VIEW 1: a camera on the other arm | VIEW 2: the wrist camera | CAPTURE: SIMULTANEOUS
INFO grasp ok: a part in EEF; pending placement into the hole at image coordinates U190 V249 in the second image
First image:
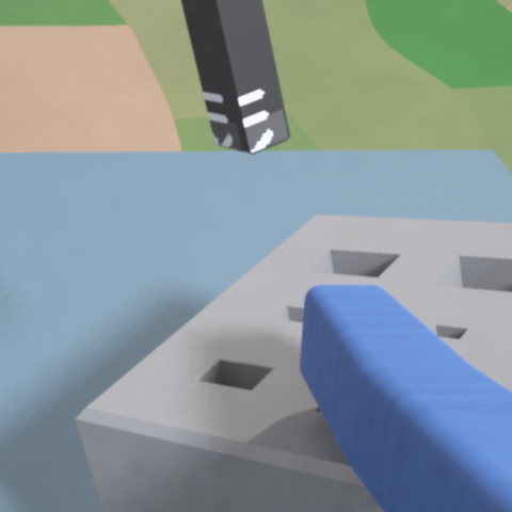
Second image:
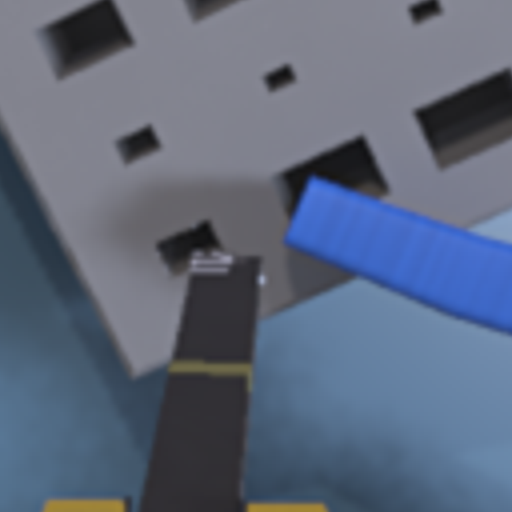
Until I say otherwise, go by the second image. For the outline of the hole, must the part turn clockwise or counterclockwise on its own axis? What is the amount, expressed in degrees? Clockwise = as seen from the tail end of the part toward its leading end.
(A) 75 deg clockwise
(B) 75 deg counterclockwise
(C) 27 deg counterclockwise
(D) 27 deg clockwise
C
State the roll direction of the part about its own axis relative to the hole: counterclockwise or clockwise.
clockwise
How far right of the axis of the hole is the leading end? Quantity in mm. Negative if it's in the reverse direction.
5
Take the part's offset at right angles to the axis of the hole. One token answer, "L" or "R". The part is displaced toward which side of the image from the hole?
R
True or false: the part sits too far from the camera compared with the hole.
False
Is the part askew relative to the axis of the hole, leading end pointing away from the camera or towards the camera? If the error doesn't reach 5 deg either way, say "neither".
neither
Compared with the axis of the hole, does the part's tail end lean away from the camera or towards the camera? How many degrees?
away, 1 deg
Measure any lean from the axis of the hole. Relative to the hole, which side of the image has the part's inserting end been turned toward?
Right
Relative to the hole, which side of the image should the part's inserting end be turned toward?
Left
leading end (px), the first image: (252, 143)
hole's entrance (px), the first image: (234, 374)
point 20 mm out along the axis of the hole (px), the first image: (205, 238)
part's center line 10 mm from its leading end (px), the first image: (234, 60)
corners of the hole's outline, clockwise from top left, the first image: (196, 380), (219, 359), (273, 367), (251, 389)
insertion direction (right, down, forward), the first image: [0.25, 0.88, 0.41]
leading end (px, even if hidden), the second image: (227, 274)
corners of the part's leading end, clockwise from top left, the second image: (197, 256), (258, 258), (257, 292), (197, 290)
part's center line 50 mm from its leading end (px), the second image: (204, 430)
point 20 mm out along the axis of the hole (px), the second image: (185, 290)
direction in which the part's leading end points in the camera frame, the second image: [0.09, -0.29, 0.95]
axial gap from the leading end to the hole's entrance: 31 mm
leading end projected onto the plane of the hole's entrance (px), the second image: (230, 210)
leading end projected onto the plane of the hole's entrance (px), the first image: (295, 371)
